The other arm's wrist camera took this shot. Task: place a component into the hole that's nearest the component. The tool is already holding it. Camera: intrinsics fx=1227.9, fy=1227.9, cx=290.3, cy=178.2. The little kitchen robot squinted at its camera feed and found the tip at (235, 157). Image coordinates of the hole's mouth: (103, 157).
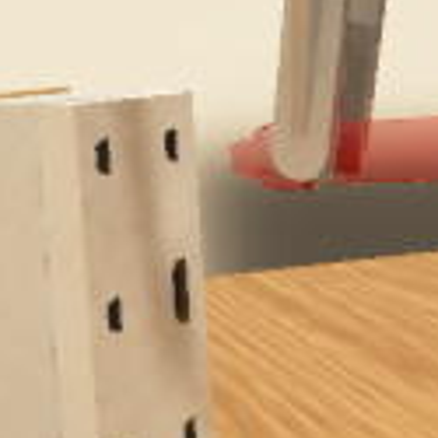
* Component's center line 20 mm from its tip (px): (321, 153)
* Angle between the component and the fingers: 77 degrees
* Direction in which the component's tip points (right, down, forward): [-0.87, 0.03, 0.50]
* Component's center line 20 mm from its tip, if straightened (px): (322, 157)
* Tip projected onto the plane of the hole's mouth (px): (107, 157)
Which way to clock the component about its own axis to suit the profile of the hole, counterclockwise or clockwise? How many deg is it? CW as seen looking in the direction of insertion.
Can't tell exactly from this view: probably between 13 degrees clockwise and 25 degrees counterclockwise. I'd look again from closer, or from another side.
